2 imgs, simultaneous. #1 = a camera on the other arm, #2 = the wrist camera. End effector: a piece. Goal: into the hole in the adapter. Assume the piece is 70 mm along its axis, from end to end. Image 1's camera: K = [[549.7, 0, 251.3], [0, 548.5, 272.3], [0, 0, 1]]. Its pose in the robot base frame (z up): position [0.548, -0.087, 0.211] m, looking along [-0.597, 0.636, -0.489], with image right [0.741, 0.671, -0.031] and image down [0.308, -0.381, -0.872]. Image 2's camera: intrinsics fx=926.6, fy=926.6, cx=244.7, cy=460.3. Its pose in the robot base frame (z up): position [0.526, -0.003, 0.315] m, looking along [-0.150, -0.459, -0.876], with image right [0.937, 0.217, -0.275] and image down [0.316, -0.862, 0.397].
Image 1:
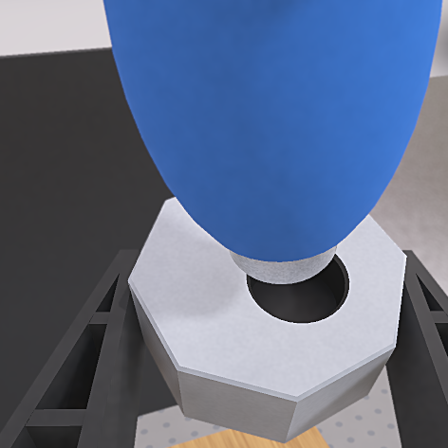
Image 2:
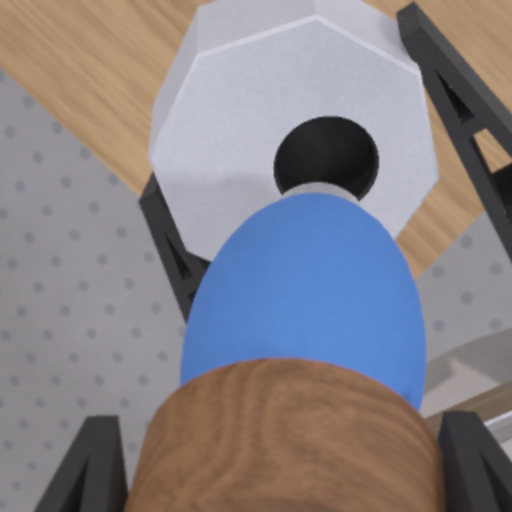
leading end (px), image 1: [282, 243]
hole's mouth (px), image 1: [298, 278]
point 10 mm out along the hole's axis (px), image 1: [306, 239]
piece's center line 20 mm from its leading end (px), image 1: [277, 124]
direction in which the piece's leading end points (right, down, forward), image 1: [0.07, 0.62, 0.78]
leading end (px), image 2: [317, 226]
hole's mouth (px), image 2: [326, 167]
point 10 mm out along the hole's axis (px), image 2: [331, 199]
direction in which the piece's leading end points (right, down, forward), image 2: [0.11, -0.71, 0.70]
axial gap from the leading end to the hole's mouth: 12 mm
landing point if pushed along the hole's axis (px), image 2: [312, 188]
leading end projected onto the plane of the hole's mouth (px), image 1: [275, 287]

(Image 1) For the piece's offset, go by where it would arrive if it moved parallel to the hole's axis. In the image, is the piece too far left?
Yes

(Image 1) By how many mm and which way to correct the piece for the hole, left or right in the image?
3 mm right

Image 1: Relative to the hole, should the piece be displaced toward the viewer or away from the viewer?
Away from the viewer

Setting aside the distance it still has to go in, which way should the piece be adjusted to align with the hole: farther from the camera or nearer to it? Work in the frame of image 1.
Farther
